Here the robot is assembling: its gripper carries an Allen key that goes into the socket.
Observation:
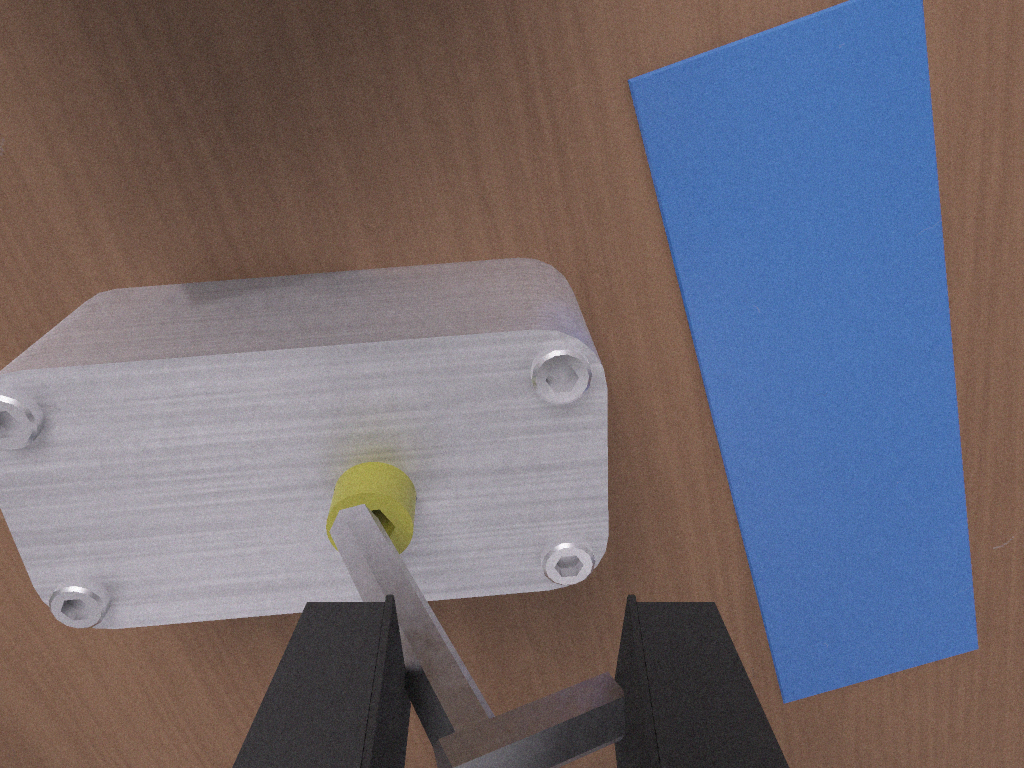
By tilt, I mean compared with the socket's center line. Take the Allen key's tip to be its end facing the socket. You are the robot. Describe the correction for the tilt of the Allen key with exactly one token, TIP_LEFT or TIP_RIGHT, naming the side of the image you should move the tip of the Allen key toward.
TIP_RIGHT
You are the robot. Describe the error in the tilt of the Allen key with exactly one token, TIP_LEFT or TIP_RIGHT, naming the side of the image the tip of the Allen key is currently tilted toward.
TIP_LEFT
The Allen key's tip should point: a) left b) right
b
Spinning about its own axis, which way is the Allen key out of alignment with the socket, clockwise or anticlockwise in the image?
It's out clockwise.
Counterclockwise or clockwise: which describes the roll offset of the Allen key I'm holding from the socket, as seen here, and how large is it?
Clockwise, 3°.
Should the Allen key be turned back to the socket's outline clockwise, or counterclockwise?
counterclockwise
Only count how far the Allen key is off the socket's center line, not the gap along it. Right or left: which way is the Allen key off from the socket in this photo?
It's off to the left.
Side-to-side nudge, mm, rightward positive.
1.9 mm
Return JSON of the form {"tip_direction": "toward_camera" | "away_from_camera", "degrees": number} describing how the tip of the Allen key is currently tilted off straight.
{"tip_direction": "away_from_camera", "degrees": 7}
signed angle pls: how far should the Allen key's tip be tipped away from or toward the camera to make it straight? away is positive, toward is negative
-7°
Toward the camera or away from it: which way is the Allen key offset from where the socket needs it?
Toward
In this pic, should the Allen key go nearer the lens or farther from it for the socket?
Farther
